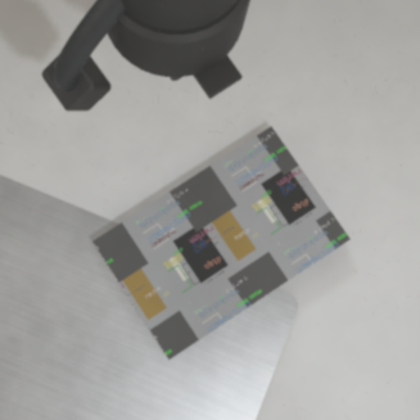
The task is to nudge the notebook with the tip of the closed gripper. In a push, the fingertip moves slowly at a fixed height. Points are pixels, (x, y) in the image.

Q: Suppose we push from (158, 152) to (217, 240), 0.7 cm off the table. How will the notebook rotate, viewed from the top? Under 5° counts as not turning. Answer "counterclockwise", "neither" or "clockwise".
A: neither
